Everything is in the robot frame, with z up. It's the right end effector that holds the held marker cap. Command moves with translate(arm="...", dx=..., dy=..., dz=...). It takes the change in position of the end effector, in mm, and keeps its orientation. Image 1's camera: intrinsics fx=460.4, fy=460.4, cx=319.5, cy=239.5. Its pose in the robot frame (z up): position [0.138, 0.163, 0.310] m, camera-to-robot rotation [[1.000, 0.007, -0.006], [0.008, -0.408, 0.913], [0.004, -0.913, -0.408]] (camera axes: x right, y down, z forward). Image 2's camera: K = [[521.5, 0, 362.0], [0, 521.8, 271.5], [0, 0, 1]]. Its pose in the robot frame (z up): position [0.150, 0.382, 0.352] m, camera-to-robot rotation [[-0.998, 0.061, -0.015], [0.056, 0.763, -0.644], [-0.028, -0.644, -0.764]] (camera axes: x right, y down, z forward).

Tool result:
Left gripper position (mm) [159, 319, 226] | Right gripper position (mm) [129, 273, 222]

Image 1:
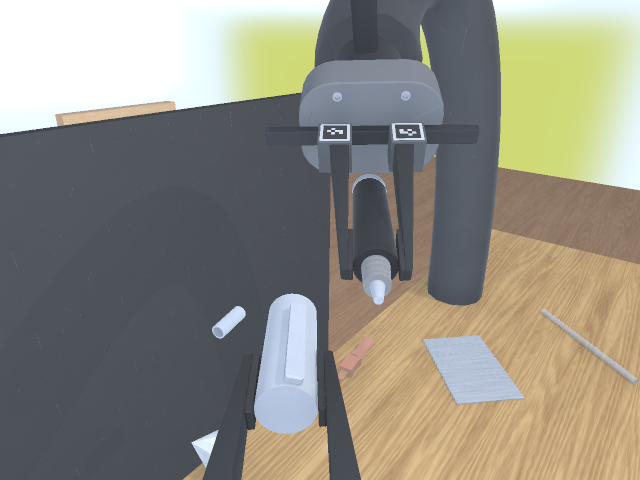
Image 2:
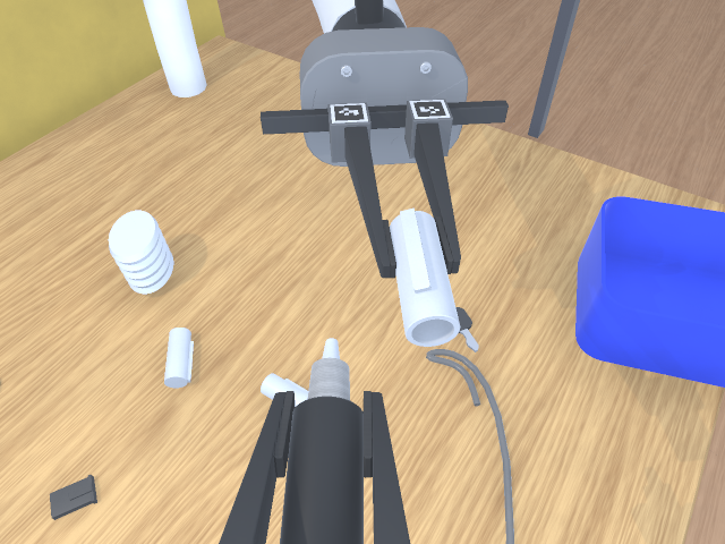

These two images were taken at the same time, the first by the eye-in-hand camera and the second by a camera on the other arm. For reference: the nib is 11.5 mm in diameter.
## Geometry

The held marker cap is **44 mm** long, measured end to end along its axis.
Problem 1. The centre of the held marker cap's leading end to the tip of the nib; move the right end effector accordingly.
translate(arm="right", dx=30, dy=3, dz=3)
